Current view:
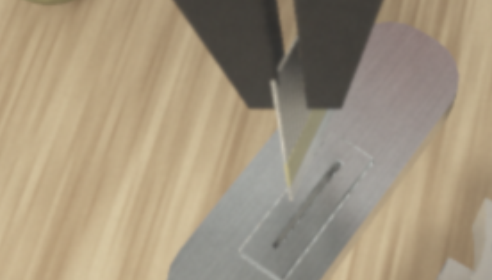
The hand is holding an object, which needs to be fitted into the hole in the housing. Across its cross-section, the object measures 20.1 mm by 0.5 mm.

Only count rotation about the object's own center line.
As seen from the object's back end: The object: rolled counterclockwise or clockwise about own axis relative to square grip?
clockwise

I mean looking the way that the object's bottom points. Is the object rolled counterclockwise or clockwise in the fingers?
clockwise

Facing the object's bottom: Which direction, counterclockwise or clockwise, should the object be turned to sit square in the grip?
clockwise

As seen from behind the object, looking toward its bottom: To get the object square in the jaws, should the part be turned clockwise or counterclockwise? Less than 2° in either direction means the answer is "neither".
counterclockwise
